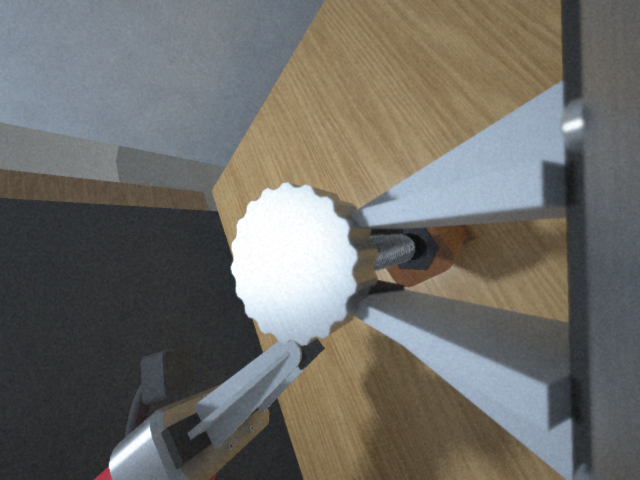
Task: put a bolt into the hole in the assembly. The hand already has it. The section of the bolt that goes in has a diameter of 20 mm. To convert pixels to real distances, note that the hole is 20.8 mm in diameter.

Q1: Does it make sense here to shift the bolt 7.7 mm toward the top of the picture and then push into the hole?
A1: Not yet. That move goes the wrong way. Swing the bolt's tail end 15° toward the bottom of the picture, pivoting on its tip. Shift the bolt 7.7 mm toward the bottom of the picture. Then push it straight in.
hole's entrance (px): (410, 248)
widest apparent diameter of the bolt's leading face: 26 px
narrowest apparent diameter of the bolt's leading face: 25 px
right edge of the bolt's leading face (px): (414, 251)
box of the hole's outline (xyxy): [397, 235, 424, 260]
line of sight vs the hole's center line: 23°
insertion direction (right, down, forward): [0.55, -0.26, 0.79]
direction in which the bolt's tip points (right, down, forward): [0.54, -0.01, 0.84]
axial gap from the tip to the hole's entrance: 26.3 mm
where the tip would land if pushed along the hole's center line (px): (411, 239)
